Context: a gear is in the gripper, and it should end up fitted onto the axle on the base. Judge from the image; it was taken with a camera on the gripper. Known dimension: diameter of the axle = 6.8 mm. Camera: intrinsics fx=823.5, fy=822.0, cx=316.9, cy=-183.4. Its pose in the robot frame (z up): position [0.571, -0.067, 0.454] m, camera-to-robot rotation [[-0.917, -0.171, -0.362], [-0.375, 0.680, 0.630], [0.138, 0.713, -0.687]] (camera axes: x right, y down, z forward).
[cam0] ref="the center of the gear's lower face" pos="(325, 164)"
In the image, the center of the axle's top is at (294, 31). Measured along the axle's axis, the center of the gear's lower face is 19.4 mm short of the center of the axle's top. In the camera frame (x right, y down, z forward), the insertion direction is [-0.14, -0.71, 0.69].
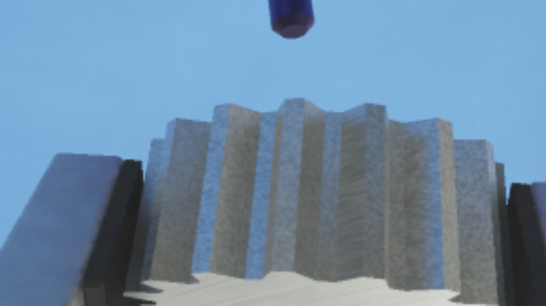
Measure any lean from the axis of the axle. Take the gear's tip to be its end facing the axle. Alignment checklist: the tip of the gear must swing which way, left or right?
left
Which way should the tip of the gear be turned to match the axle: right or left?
Left
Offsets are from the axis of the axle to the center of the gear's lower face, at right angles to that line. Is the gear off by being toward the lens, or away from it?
Away from the lens, 2 mm.
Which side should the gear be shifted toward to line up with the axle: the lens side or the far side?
the lens side
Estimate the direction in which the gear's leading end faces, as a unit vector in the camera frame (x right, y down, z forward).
[0.06, -0.77, 0.64]
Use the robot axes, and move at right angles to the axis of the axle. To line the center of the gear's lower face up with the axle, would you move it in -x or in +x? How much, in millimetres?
+x, 3 mm
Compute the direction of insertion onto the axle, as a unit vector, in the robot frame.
[0.00, 0.00, -1.00]
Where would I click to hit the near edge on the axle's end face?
(293, 24)
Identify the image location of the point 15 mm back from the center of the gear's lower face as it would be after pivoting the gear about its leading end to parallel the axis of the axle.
(343, 285)
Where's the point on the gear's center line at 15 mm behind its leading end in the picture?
(319, 289)
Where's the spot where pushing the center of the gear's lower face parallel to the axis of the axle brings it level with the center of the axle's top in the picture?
(307, 36)
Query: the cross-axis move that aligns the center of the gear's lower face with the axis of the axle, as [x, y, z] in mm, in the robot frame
[2.6, -1.1, 0.0]
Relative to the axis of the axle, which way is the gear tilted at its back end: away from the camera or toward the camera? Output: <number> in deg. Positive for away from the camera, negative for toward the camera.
4
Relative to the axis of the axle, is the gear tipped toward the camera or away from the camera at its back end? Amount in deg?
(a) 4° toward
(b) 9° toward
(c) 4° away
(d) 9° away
c
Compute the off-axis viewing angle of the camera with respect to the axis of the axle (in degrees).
61°
